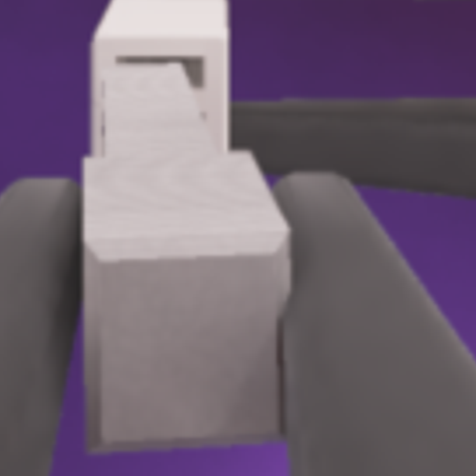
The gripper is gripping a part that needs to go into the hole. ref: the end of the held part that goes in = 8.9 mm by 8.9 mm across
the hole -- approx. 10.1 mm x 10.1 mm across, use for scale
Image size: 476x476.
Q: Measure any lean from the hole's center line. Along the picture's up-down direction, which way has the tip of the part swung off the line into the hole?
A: Downward
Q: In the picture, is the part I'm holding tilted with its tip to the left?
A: Yes
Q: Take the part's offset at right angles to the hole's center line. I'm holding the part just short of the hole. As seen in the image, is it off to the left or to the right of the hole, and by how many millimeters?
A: To the left, 2 mm
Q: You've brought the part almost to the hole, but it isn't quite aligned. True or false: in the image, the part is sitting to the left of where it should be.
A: True
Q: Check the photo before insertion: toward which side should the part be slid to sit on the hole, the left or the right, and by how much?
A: The right, 2 mm
